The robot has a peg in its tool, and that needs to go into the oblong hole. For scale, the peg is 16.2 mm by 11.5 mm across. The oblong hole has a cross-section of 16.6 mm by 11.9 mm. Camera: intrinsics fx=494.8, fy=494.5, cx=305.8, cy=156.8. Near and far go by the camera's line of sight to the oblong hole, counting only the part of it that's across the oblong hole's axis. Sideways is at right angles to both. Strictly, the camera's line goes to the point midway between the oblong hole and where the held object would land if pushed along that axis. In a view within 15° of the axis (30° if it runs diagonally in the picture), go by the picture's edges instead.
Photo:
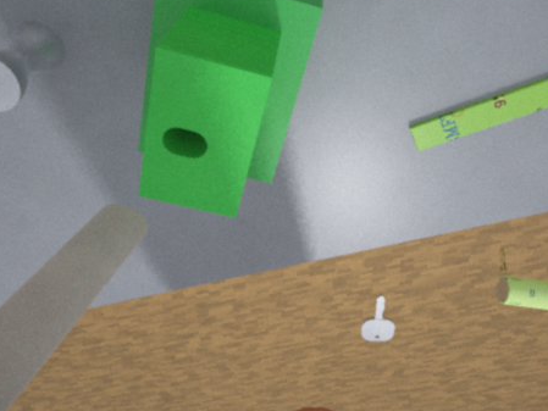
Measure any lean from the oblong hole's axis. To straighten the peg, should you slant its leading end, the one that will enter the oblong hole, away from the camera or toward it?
toward
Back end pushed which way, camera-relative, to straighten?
Away from the camera.
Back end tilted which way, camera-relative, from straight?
Toward the camera.
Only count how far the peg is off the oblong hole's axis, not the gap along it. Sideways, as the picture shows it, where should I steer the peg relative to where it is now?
Further right
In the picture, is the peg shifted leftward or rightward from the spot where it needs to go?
It's shifted leftward.
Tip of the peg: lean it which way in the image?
Left
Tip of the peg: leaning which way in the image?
Right
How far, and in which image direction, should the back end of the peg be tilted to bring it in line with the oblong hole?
9° to the right
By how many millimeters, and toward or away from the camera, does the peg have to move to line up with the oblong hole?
15 mm toward the camera.
